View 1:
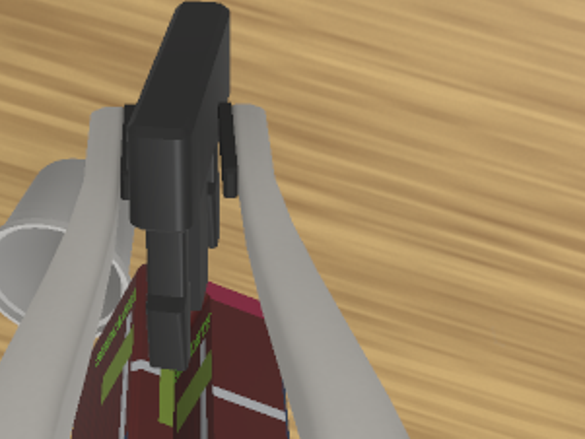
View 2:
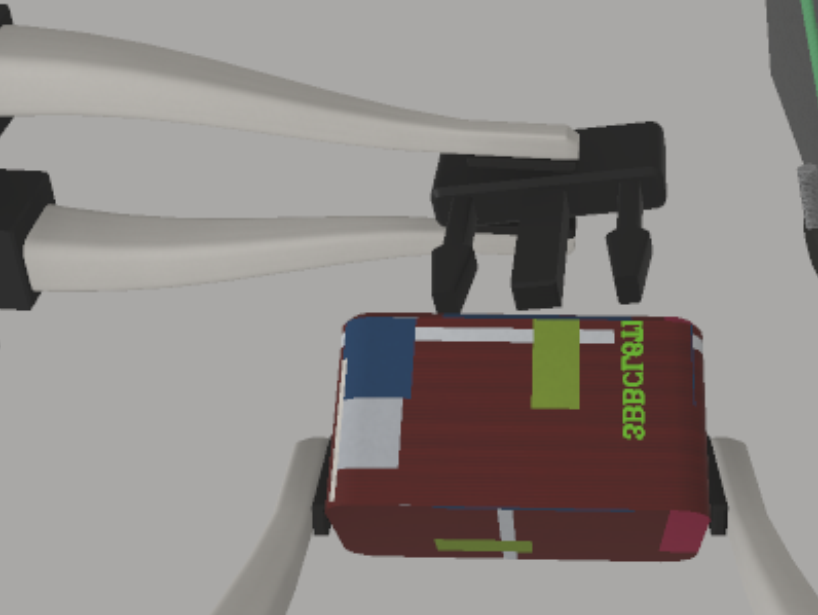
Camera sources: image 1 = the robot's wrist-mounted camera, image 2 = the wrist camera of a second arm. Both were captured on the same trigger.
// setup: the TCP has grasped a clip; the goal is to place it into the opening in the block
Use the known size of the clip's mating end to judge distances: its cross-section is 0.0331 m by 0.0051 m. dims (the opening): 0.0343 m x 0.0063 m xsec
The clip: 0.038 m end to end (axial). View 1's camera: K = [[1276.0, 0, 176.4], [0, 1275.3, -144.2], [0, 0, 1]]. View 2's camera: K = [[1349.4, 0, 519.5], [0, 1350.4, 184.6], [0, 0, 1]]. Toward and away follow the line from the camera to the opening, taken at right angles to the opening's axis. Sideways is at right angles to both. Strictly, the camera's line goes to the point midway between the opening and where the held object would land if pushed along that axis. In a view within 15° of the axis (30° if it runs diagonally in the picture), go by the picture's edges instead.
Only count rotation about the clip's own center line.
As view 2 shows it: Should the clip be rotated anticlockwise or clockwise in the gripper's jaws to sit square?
Clockwise
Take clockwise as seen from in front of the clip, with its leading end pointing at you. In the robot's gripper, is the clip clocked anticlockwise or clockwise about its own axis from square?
Anticlockwise
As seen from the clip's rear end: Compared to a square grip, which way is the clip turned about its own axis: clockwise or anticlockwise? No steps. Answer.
Clockwise
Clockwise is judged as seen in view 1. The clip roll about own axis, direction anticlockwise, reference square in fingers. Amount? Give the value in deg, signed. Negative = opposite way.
-11
